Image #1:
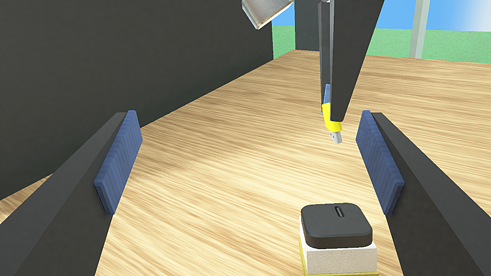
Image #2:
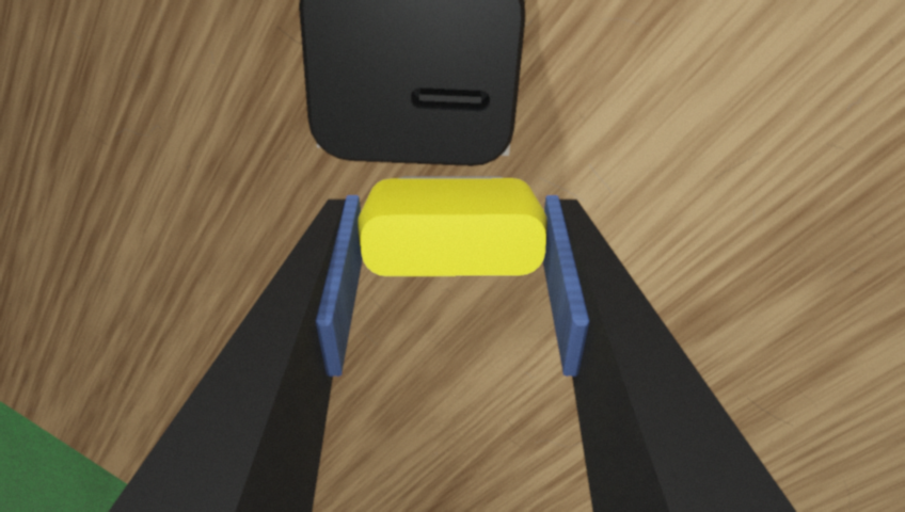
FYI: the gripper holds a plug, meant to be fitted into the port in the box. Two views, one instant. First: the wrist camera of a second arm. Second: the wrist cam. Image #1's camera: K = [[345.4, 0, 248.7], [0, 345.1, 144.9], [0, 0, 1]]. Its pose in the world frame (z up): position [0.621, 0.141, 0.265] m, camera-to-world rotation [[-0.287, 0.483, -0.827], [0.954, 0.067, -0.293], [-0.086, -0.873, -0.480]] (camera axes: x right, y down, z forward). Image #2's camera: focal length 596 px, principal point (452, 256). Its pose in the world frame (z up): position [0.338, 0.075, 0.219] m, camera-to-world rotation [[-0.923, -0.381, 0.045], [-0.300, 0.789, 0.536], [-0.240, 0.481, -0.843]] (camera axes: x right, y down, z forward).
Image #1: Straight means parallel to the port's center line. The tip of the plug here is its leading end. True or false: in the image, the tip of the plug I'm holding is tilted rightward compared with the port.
True
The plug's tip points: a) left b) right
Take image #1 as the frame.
b
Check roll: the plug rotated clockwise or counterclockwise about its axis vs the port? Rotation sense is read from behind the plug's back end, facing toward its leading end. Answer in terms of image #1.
Counterclockwise
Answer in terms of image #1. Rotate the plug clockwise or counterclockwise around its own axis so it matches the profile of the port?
Clockwise
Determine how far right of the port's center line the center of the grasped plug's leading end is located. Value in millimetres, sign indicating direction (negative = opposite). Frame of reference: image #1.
-1.7
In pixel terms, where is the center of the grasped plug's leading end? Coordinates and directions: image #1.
(336, 140)
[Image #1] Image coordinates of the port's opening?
(339, 211)
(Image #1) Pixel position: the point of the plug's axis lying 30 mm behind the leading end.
(329, 107)
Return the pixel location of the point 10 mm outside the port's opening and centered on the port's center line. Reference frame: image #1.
(339, 201)
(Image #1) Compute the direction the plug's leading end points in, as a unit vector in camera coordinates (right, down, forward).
[0.26, 0.94, 0.23]
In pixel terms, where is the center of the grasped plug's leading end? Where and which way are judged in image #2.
(450, 190)
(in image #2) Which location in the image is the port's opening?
(450, 99)
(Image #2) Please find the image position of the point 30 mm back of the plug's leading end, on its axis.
(453, 241)
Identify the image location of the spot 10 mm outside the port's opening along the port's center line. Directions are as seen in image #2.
(450, 109)
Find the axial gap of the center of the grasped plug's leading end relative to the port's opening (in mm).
67.9 mm
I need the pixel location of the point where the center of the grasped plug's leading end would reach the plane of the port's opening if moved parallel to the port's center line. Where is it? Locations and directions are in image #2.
(451, 93)
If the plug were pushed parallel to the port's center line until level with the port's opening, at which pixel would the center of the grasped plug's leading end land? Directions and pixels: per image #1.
(337, 211)
